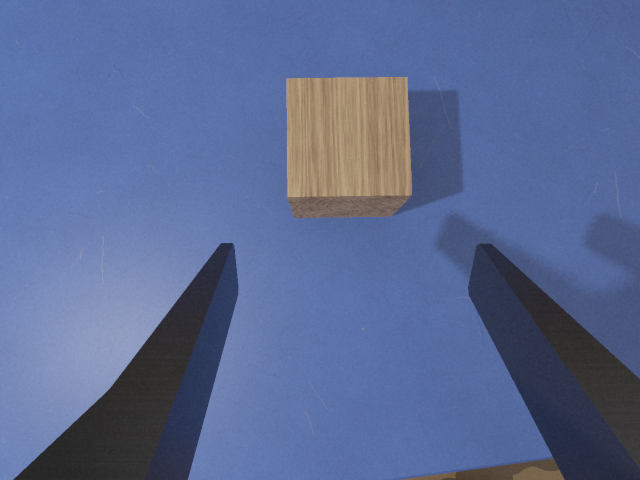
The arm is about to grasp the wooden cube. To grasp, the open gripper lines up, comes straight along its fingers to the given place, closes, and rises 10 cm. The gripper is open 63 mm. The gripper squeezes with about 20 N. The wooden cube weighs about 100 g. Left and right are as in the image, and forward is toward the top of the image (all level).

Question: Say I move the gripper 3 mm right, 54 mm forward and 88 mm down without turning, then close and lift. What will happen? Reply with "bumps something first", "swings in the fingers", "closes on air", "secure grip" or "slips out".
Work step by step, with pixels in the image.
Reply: Open fingertips: [280, 165] and [409, 165]
Their height above the table: 40 mm
Way in: clear.
The fingers overlap it by 24 mm from their tips.
Width at the pads: 55 mm
Once gripped, the pads press on it head-on.
Weight: about 100 g
Center of mass: [344, 155]
The pads can hold that.
Answer: secure grip
